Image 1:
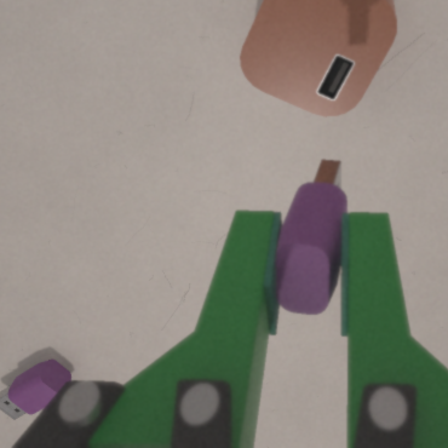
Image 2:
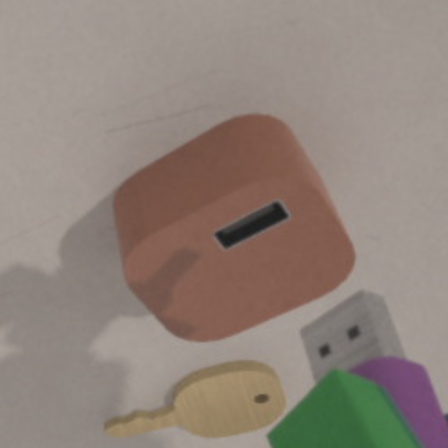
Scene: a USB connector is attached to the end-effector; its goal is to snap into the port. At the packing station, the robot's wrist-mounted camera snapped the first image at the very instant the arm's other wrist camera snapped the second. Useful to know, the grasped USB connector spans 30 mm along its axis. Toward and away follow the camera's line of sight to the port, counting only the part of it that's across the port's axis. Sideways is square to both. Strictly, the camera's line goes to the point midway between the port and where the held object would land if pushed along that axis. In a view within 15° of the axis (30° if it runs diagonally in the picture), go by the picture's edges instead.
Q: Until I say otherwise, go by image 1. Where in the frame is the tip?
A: [331, 184]
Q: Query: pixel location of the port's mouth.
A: [335, 77]
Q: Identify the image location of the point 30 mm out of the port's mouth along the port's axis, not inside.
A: [329, 142]
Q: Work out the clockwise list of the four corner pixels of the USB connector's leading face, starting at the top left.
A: [321, 158], [341, 160], [341, 210], [321, 208]
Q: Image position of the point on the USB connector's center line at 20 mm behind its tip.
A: [313, 241]
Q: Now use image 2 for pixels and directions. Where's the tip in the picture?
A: [339, 313]
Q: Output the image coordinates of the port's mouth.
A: [250, 225]
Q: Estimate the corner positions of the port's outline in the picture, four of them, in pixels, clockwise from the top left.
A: [212, 233], [278, 199], [290, 217], [224, 249]
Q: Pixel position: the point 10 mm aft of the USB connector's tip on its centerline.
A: [359, 370]
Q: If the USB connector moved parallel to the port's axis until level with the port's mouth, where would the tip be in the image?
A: [286, 185]
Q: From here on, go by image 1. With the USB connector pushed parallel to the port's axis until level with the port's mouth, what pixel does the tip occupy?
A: [337, 110]
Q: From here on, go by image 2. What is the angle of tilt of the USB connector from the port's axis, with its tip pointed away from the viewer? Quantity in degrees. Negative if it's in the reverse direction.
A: -9.6
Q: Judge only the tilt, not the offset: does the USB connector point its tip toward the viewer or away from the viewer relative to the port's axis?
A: Toward
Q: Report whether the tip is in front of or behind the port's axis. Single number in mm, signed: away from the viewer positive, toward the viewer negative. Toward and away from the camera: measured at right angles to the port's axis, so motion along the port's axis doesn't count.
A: -6.0
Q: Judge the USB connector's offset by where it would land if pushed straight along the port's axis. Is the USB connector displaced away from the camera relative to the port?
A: No
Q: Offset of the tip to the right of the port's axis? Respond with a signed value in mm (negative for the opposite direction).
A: 7.8
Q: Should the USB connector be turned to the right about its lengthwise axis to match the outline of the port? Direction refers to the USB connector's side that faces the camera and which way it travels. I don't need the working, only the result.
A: Yes
